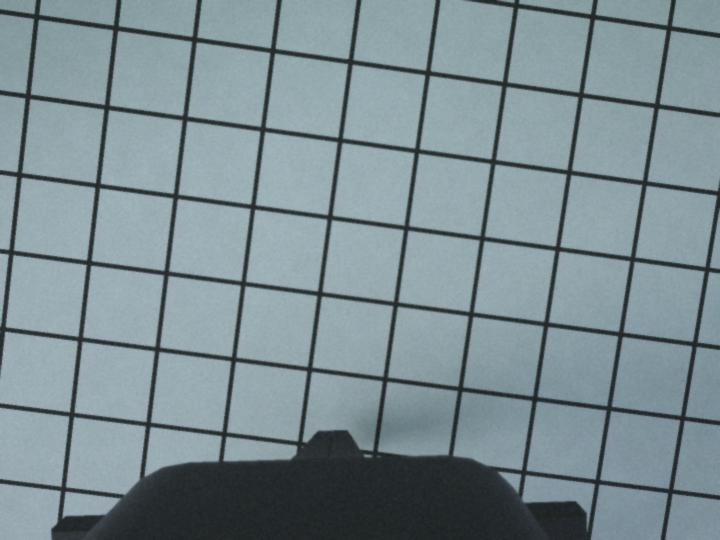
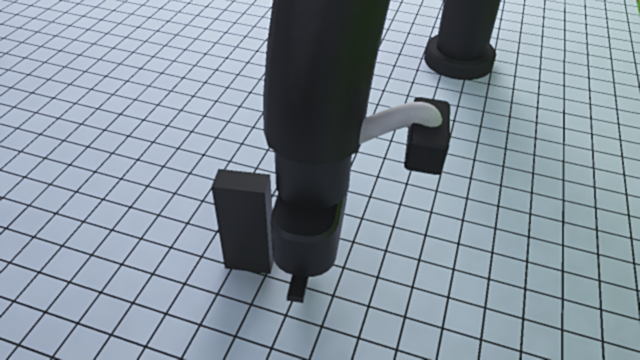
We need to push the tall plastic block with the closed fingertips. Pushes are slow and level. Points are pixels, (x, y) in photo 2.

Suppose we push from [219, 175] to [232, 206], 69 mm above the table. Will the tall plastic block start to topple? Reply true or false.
true
